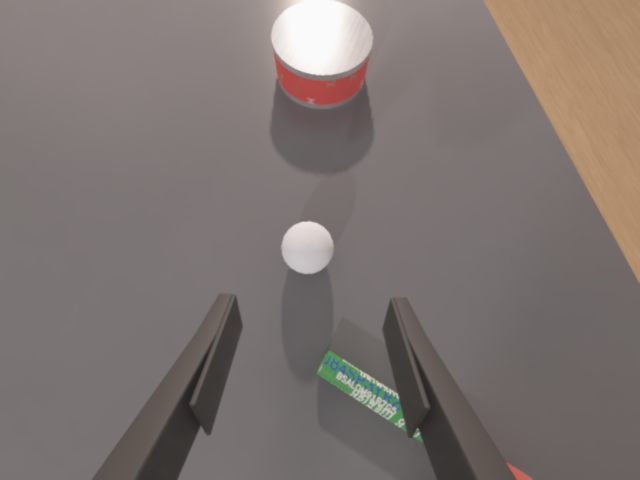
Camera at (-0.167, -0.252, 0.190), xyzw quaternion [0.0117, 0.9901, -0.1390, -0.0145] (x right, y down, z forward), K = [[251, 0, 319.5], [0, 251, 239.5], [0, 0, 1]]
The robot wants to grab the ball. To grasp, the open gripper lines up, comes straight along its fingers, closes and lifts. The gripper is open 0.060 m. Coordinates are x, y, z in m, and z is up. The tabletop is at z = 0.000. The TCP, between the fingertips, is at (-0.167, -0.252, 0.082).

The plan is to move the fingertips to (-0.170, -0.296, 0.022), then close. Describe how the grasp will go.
It's held firmly, and lifts cleanly.

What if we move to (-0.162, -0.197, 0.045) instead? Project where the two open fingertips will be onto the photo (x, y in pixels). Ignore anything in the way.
(243, 428) and (365, 429)

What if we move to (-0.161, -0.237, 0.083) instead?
(221, 353) and (375, 355)

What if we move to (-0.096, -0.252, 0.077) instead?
(74, 315) and (217, 318)

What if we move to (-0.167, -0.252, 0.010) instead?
(269, 311) and (356, 313)
